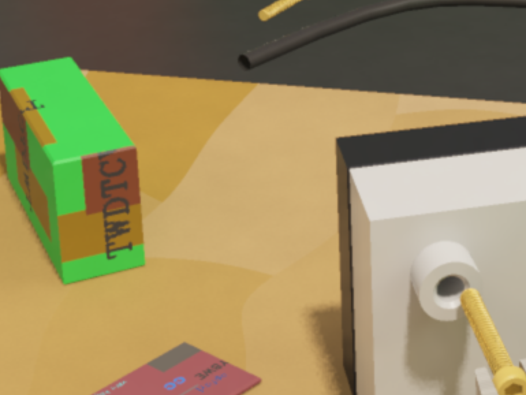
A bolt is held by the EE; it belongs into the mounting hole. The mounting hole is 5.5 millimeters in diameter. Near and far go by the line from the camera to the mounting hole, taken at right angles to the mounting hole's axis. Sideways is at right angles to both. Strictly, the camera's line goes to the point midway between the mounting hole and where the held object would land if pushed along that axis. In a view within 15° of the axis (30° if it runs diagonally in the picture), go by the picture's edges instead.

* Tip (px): (469, 297)
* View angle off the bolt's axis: 33°
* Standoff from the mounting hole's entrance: 1 mm
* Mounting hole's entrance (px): (451, 291)
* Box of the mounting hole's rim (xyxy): [437, 278, 465, 304]
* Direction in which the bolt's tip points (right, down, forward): [-0.30, -0.29, 0.91]
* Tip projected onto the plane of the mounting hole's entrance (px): (467, 294)
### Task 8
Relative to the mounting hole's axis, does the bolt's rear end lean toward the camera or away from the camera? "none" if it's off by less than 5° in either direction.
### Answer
none
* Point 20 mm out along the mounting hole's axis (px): (477, 347)
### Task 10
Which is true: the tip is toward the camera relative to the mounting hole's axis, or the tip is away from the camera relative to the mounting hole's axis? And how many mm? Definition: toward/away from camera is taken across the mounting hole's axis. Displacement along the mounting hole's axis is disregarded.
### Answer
2 mm away
